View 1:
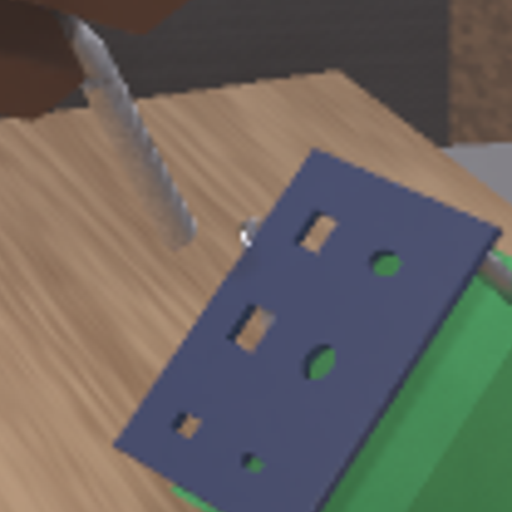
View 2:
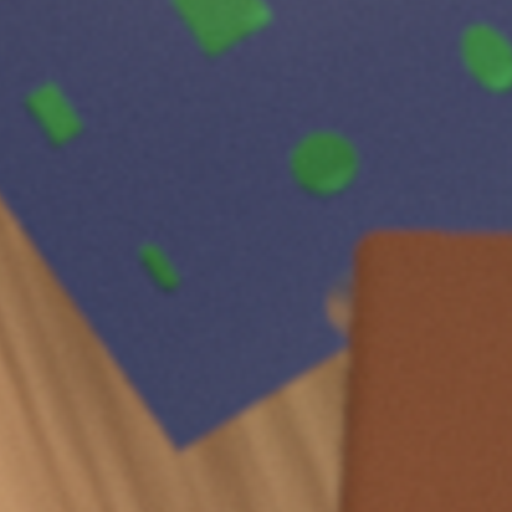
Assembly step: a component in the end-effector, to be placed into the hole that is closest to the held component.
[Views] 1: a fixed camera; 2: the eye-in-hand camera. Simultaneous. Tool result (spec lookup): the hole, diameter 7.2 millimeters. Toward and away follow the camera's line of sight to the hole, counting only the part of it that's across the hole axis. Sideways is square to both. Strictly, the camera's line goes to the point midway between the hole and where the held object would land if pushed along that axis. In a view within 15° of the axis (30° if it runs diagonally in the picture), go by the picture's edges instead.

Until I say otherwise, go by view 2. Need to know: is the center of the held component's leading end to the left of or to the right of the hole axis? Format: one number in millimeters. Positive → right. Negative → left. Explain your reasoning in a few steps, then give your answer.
Leading end at (359, 302), hole at (324, 164)
Gap along the axis ≈ 43.8 mm
Pushed straight in, it lands at (346, 174)
Its miss has a component of 21.6 px right
Scale that way ≈ 9.28 px/mm
Offset = 21.6 / 9.28 = 2.3 mm
So: 2.3
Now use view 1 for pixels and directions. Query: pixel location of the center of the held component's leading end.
(181, 238)
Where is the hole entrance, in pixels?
(318, 361)
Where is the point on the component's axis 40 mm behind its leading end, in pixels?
(83, 49)
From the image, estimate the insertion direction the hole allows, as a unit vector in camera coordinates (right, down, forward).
[0.52, 0.53, 0.67]
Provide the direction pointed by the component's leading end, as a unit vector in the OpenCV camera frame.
[0.32, 0.78, 0.54]
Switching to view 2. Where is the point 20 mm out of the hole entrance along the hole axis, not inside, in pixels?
(327, 215)
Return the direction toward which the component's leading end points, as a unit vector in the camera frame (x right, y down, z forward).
[-0.33, 0.04, 0.94]
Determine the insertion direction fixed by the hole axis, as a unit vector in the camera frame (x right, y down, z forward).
[-0.06, -0.17, 0.98]
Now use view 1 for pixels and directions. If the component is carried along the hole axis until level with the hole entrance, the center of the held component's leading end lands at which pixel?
(330, 359)
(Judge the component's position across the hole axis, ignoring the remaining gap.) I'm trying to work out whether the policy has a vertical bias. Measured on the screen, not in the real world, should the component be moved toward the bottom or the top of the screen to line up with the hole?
Bottom
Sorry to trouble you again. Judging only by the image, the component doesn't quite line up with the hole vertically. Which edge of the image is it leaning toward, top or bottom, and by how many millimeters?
Top, 1.7 mm
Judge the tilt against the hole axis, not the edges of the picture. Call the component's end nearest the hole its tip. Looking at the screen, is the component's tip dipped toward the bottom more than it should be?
Yes
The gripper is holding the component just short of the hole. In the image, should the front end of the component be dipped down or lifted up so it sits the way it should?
up
